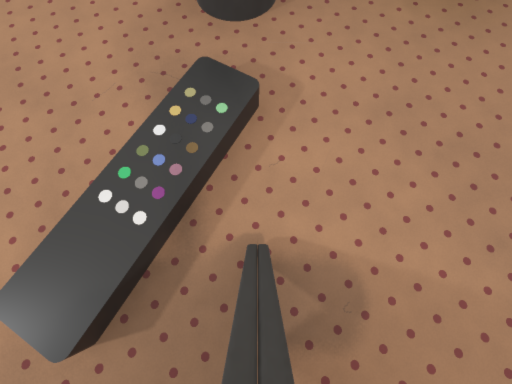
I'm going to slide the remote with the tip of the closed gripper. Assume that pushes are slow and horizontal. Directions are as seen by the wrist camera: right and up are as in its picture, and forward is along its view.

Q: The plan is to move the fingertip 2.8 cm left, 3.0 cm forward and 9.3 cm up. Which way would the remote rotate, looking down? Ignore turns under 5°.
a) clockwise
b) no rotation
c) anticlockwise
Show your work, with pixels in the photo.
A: The push goes from (257, 248) to (217, 105).
In the photo, it goes mostly up.
The center of mass is at (153, 182). Projected to the push's height, it's at (156, 185).
The push's line passes right of the center of mass.
Pushing up, right of the center of mass, turns it counterclockwise.
Answer: c

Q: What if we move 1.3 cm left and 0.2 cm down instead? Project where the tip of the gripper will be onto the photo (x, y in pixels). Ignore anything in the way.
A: (234, 251)

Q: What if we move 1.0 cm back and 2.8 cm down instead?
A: (257, 307)

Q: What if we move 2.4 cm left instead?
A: (216, 248)
